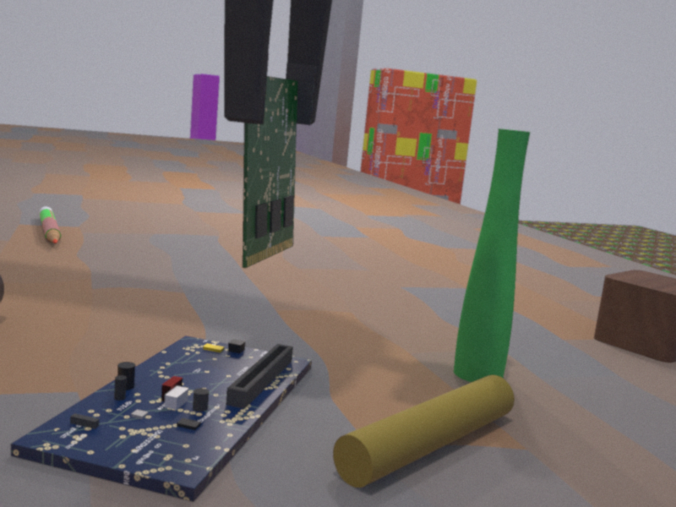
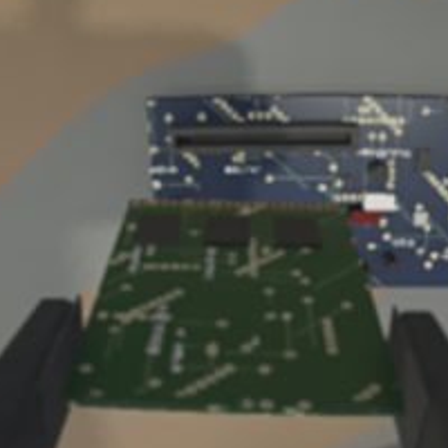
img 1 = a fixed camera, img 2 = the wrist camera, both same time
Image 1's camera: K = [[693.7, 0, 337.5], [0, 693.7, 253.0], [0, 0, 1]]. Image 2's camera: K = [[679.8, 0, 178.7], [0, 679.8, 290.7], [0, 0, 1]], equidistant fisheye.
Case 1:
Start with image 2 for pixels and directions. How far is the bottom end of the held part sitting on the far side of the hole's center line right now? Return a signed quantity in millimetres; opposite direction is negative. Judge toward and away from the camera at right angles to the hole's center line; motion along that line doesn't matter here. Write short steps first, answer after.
Image 2: leading end at (236, 203), hole at (264, 139)
Image 1: leading end at (269, 256), hole at (263, 364)
Let g be the gap along the axis, d the offset away from image 2's camera, and s the offset to the right in image 2
s ≈ -7.3 mm
In image 2 it looks 13.6 mm out along the axis: 0.26 g + 0.96 d + 0.07 s = 13.6
In image 1 it looks 42.6 mm out along the axis: 0.93 g + 0.12 d - 0.35 s = 42.6
Solving: g = 42.7 mm, d = 3.1 mm
So: 3.1
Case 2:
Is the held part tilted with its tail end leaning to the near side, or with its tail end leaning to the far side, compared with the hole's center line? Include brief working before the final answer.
If it were straight, the held part would be seen about 20° from end-on
It's seen about 24° from end-on
Its tail end leans 24 - 20 = 4° to the far side, so its leading end points to the near side
So: Far side
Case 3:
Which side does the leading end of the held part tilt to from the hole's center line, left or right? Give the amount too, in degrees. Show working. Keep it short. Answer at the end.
Leading end at (236, 203)
50 mm back along its center line: (235, 330)
If it were straight, that would be at (232, 315)
The difference has a component of 2.3 px right
At about 6.34 px/mm, that's 2.3 / 6.34 = 0.4 mm
Its tail end leans asin(0.4 / 50) = 0° that way
So: 0 degrees
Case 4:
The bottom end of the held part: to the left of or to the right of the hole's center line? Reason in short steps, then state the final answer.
Leading end at (236, 203), hole at (264, 139)
Gap along the axis ≈ 42.7 mm
Pushed straight in, it lands at (238, 151)
Its miss has a component of 25.9 px left
Scale that way ≈ 3.57 px/mm
Offset = 25.9 / 3.57 = 7.3 mm
So: Left
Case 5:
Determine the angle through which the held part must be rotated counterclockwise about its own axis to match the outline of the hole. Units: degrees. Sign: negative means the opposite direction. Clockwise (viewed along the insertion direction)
3
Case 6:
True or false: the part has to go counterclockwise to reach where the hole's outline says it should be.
True.
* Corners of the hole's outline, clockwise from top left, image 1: (234, 386), (279, 345), (287, 346), (243, 387)
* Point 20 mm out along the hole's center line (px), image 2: (266, 160)
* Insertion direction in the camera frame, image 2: [0.09, -0.46, 0.88]
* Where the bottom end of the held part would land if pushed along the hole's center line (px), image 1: (261, 357)
